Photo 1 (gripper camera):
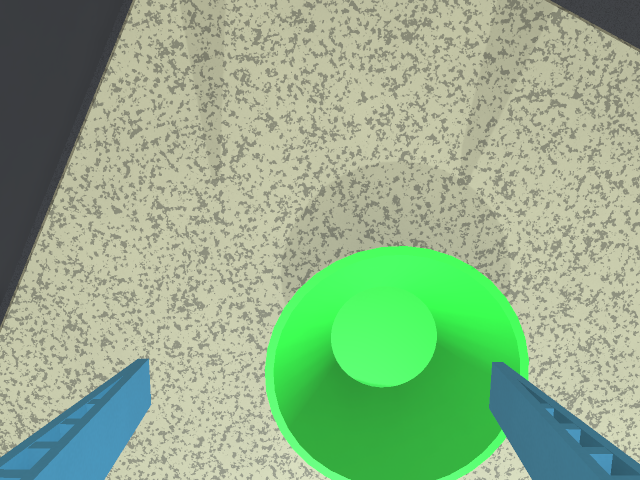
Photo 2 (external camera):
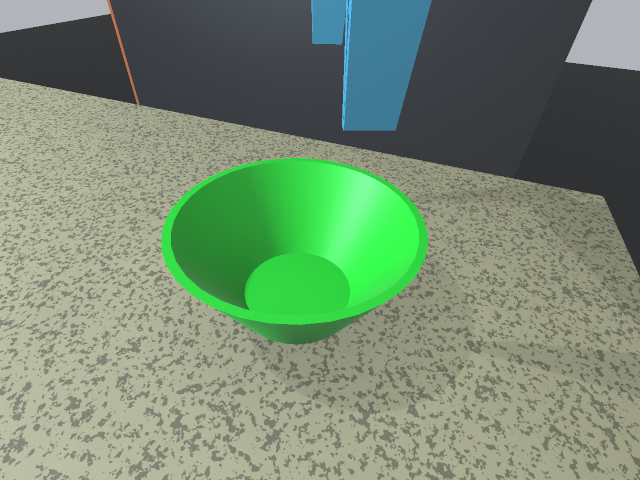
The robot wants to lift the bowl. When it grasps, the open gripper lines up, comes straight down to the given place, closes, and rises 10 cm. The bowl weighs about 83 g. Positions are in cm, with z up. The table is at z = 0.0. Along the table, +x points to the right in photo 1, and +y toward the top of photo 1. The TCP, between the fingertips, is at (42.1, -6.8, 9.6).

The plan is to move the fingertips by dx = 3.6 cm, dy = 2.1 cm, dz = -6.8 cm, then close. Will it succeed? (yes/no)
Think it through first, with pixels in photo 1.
Open fingertips: (282, 265) and (523, 267)
Their height above the table: 2.7 cm
Way in: clear.
The fingers overlap it by 2.0 cm from their tips.
They meet a corner or a slope.
That's too steep for friction to hold.
Answer: no

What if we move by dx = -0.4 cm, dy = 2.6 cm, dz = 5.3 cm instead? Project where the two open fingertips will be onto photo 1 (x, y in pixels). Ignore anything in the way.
(31, 376) and (570, 382)

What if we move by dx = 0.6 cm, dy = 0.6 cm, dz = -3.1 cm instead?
(194, 328) and (480, 331)

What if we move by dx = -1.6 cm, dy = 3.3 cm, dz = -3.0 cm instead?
(129, 256) and (423, 259)

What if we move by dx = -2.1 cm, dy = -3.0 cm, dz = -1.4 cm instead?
(108, 446) and (411, 449)

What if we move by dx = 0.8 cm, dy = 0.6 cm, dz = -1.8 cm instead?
(189, 342) and (496, 345)
